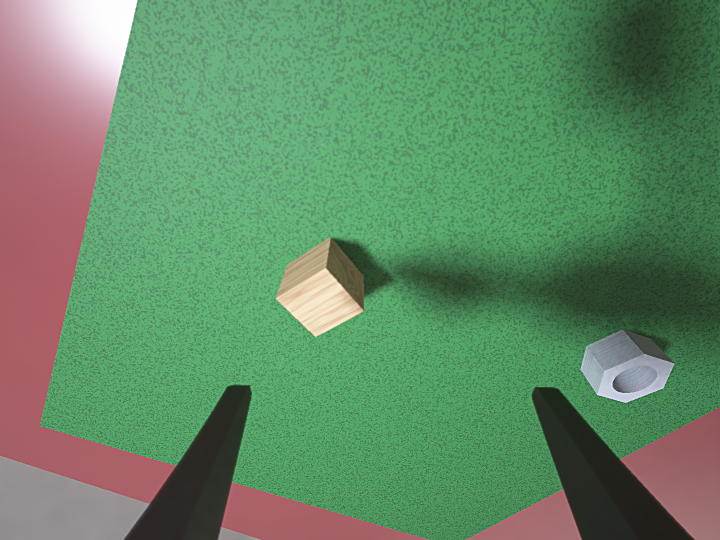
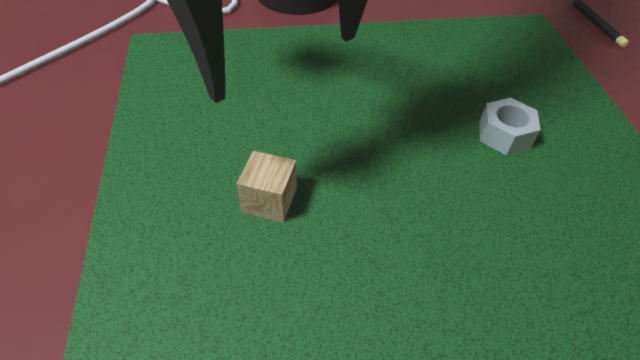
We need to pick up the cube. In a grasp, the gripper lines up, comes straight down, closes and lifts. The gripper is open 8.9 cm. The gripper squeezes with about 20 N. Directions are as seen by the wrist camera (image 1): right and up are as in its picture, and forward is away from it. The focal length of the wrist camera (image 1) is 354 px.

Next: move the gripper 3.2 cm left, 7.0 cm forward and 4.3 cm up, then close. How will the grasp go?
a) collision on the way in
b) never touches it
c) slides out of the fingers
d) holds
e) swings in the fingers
c

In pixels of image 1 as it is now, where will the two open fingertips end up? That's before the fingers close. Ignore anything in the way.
(229, 258) and (403, 260)
